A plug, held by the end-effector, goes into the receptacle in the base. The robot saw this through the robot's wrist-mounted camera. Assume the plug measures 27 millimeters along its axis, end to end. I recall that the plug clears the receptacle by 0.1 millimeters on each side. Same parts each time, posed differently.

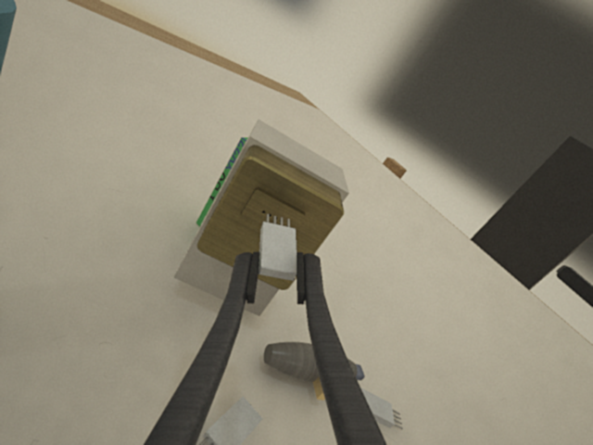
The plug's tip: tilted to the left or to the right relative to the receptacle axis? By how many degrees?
5° left
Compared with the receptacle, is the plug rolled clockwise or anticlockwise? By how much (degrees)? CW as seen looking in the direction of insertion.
13° anticlockwise
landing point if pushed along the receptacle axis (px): x=279, y=207
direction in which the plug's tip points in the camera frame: [-0.03, -0.64, 0.76]

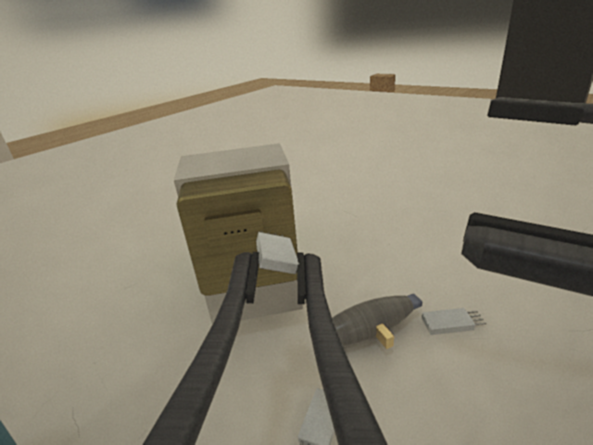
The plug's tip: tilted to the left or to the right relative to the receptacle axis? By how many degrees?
0°
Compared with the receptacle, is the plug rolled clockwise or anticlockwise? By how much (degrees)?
21° clockwise
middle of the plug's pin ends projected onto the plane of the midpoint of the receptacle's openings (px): x=268, y=220
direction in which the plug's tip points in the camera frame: [-0.15, -0.33, 0.93]

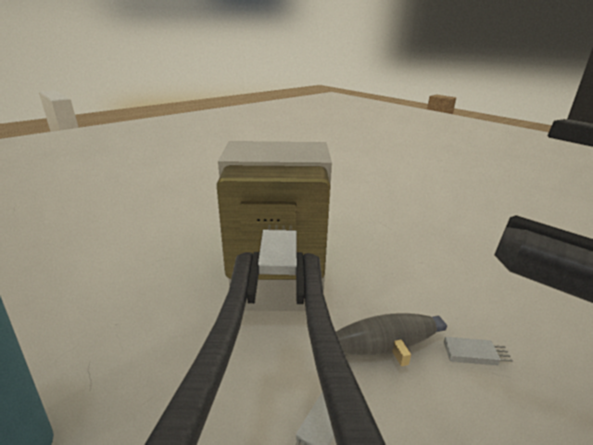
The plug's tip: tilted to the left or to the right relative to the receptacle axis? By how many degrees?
0°
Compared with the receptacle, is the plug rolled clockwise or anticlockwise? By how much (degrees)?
1° clockwise
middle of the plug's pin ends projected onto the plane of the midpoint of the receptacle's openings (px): x=280, y=213
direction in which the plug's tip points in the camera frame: [-0.01, -0.48, 0.88]

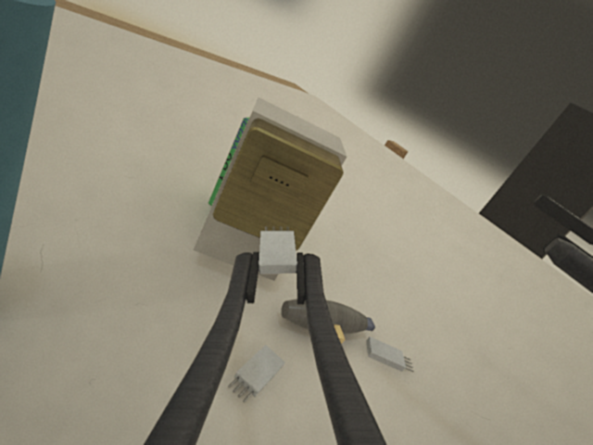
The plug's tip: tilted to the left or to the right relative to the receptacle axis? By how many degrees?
3° left
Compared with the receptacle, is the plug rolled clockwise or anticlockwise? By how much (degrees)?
25° anticlockwise
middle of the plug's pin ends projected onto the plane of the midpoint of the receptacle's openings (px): x=279, y=194
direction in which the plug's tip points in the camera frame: [-0.06, -0.45, 0.89]

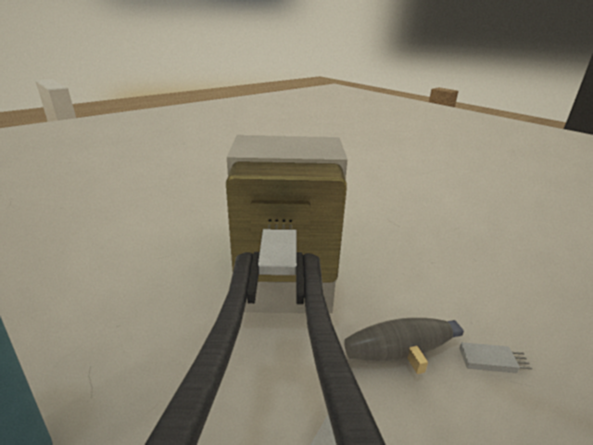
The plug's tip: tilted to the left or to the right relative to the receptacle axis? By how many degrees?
0°
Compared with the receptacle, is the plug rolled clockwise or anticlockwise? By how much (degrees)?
0°
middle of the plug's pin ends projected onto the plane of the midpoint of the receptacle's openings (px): x=280, y=221
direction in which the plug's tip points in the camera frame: [-0.01, -0.50, 0.87]

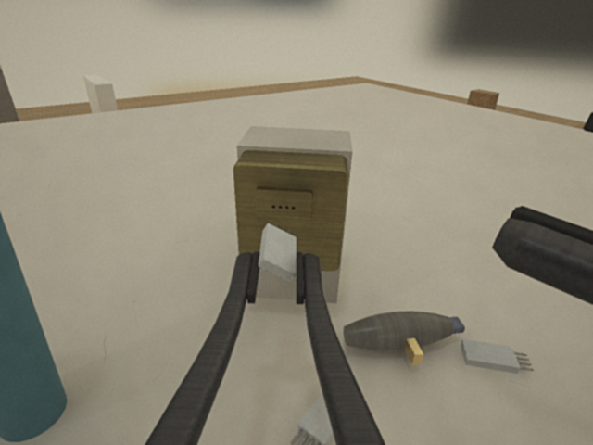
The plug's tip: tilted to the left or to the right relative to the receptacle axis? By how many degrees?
5° left
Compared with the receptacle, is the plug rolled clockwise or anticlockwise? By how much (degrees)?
29° clockwise
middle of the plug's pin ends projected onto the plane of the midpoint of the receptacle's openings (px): x=283, y=210
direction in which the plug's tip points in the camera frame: [-0.01, -0.50, 0.87]

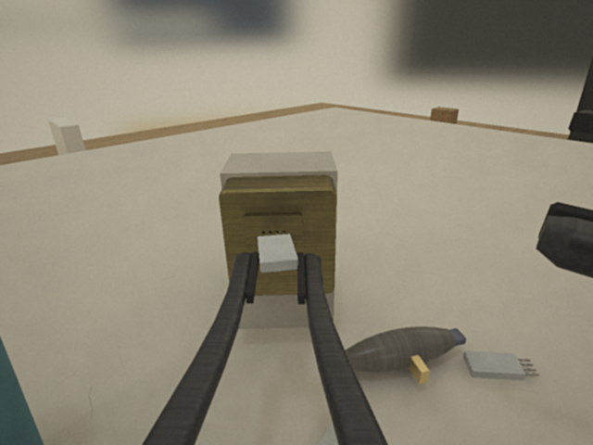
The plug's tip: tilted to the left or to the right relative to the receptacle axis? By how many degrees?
6° left
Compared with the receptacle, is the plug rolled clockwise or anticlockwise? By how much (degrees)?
0°
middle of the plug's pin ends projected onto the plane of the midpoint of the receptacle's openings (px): x=273, y=229
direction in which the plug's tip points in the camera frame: [-0.13, -0.33, 0.94]

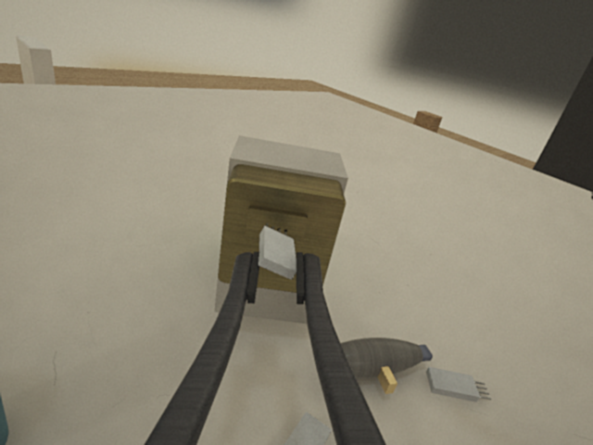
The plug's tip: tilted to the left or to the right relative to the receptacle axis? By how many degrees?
3° left
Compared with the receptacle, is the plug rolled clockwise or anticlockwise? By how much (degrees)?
19° clockwise
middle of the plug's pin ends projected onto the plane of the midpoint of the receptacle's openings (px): x=276, y=225
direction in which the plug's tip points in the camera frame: [-0.07, -0.43, 0.90]
